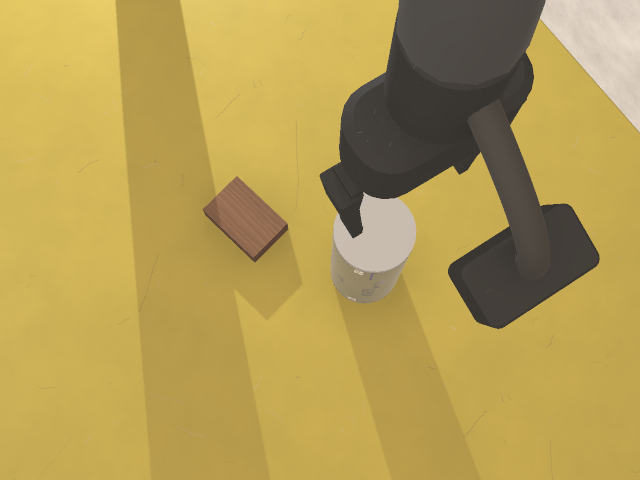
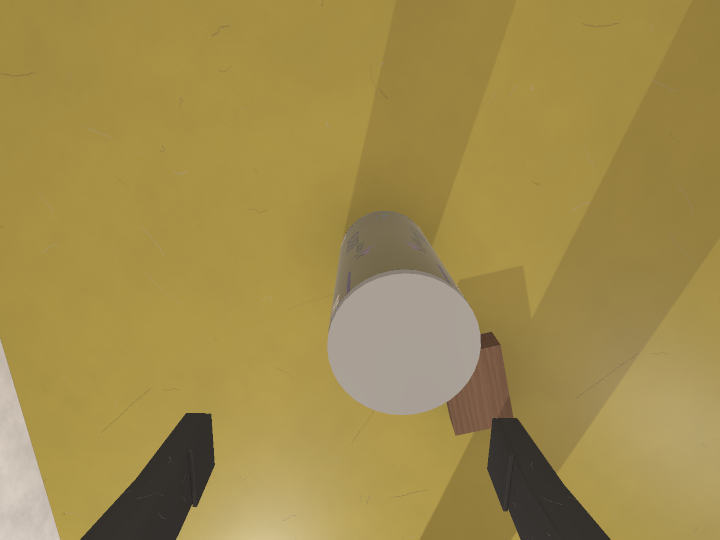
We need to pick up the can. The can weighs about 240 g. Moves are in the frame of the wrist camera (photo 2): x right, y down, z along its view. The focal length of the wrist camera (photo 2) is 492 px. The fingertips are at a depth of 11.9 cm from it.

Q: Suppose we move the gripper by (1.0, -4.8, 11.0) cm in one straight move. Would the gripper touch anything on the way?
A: Yes
